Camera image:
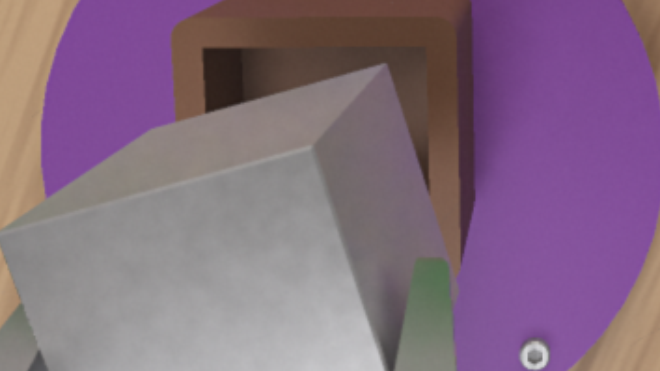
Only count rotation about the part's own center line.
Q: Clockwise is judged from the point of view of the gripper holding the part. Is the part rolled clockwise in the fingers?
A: No
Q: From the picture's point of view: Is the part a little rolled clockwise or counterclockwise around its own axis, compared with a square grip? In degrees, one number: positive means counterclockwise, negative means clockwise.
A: 16
